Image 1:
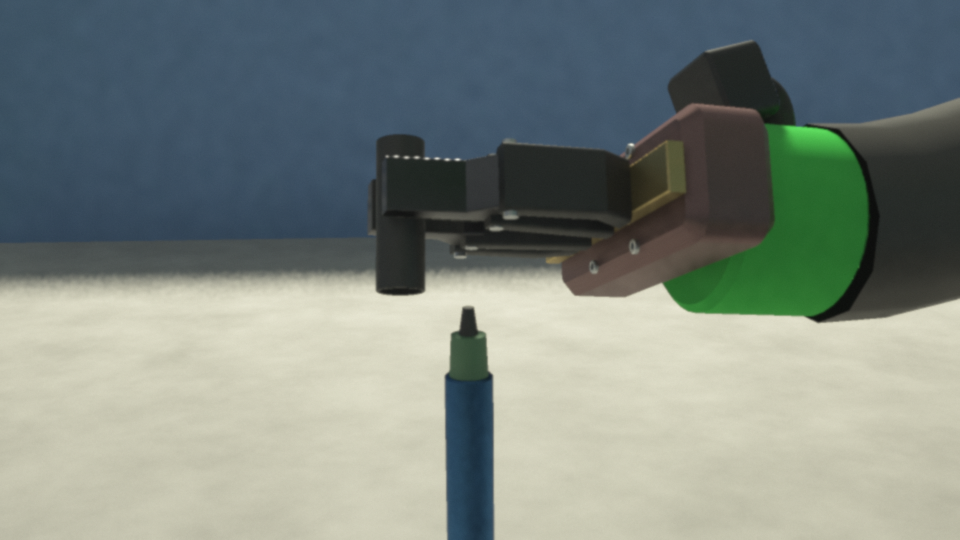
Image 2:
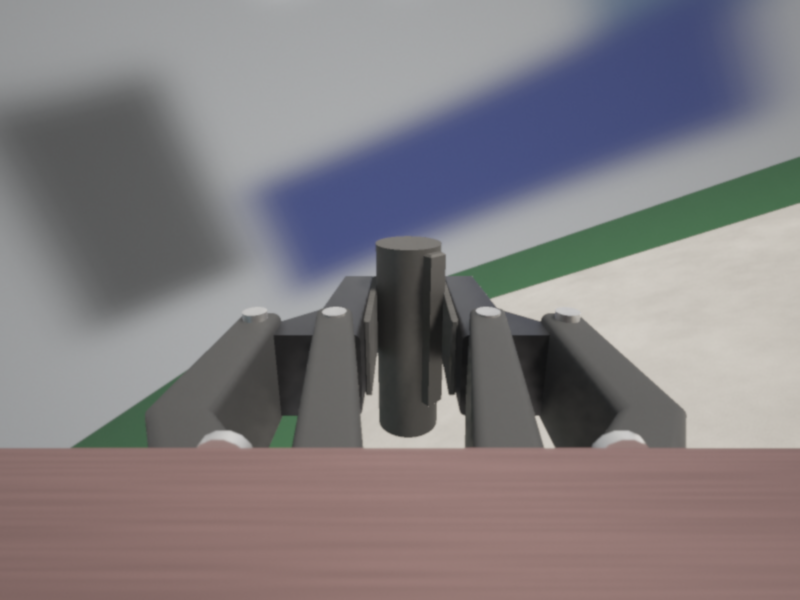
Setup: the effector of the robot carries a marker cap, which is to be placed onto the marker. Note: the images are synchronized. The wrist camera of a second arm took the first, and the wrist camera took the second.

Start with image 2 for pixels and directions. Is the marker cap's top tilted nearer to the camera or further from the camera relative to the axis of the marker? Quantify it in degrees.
Nearer, 13°
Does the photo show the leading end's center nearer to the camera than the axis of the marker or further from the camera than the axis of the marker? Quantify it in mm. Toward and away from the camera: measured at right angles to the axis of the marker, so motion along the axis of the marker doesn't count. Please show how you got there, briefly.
Image 2: leading end at (407, 420), marker at (359, 489)
Image 1: leading end at (400, 291), marker at (468, 307)
Let g be the gap along the axis, d the offset away from image 2's camera, and s the offset to the right in image 2
s ≈ 18.5 mm
In image 2 it looks 8.8 mm out along the axis: 0.86 g + 0.5 d - 0.05 s = 8.8
In image 1 it looks -21.5 mm across the axis (right is positive): -0.85 d - 0.53 s = -21.5
Solving: g = 3.3 mm, d = 13.8 mm
Answer: Further, 13.8 mm
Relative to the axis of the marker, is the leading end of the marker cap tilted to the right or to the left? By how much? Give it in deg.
Left, 19°
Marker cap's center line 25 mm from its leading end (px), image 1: (400, 216)
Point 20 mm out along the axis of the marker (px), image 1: (467, 243)
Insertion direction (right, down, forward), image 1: [0.01, 0.98, 0.21]
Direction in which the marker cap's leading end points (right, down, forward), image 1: [0.02, 0.98, -0.19]
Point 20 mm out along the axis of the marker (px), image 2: (325, 418)
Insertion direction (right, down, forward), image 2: [0.38, 0.91, 0.19]
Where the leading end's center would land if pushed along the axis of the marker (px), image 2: (412, 430)
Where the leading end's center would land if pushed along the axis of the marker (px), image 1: (400, 301)
